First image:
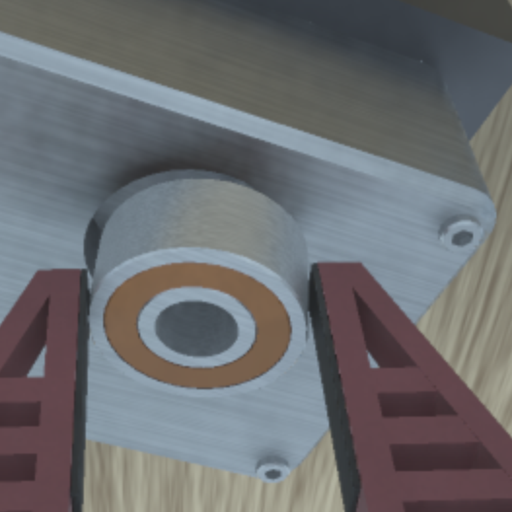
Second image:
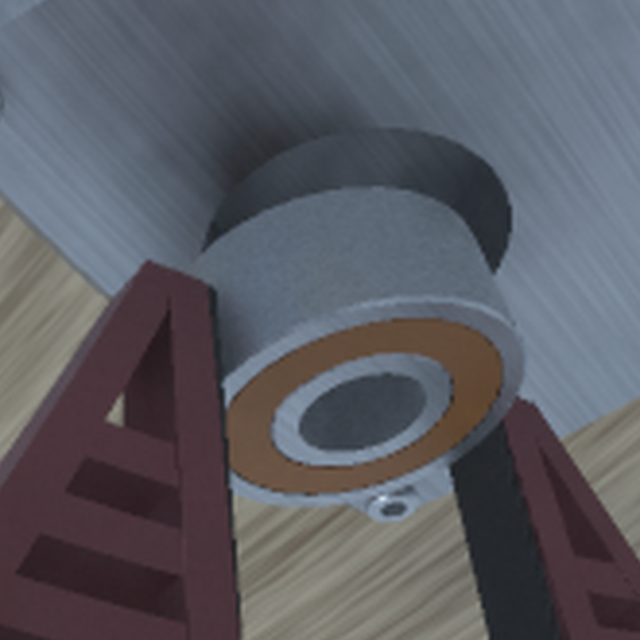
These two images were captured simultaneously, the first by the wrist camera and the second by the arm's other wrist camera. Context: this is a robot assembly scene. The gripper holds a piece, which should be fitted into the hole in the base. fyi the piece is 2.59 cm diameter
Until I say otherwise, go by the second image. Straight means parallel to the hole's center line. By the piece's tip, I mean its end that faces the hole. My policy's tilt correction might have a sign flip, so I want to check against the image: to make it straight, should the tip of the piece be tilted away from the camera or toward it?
The tip should be tilted away from the camera.
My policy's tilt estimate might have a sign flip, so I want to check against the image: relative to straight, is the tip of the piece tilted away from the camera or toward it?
The tip is tilted toward the camera.
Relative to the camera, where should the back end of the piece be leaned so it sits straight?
Toward the camera
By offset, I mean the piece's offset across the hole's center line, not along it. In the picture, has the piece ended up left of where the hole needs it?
Yes
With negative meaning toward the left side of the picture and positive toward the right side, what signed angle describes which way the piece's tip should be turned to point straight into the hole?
+6°
